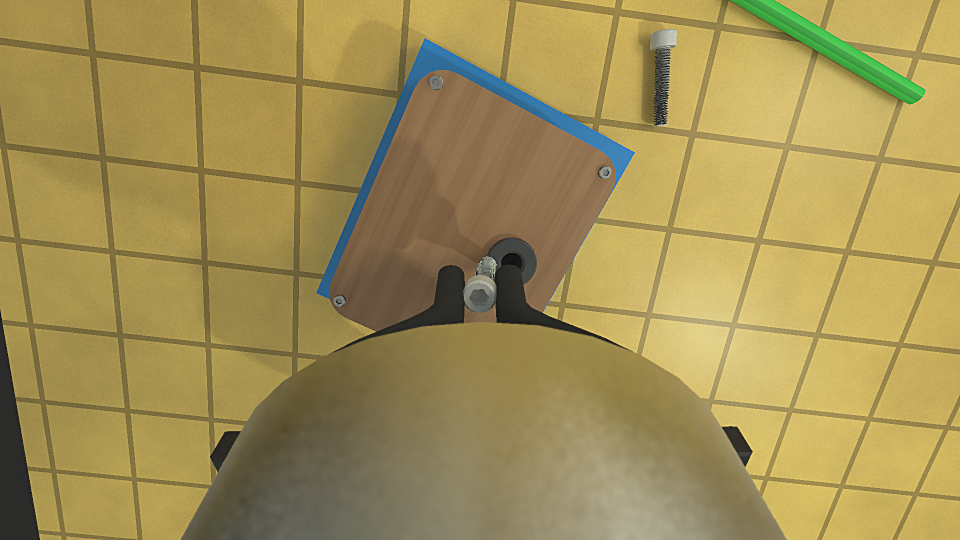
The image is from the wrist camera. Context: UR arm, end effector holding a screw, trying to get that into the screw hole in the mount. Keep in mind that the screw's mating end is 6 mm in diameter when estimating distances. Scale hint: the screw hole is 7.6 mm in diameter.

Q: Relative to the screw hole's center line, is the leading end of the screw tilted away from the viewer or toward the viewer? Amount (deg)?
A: Away, 1°
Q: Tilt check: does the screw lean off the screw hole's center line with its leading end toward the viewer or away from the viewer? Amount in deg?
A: Away, 1°
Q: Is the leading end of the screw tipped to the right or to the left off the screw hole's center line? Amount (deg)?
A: Right, 5°
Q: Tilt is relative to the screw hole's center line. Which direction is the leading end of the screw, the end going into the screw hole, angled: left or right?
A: right
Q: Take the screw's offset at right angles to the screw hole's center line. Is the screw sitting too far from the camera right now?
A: No
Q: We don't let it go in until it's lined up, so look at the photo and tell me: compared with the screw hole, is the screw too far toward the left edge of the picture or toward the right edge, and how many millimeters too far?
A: Toward the left edge, 8 mm
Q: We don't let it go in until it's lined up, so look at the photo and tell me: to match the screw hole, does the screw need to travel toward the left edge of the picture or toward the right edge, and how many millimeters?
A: Toward the right edge, 8 mm
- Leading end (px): (487,264)
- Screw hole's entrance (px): (511,264)
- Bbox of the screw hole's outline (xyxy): [501, 253, 522, 274]
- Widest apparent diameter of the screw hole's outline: 22 px
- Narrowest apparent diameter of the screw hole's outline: 21 px
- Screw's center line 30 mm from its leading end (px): (480,292)
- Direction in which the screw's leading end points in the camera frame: [0.08, -0.26, 0.96]
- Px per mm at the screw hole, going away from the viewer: 2.8
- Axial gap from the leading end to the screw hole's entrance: 1 mm
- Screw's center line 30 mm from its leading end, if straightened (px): (489,293)
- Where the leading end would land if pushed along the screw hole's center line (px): (487,263)
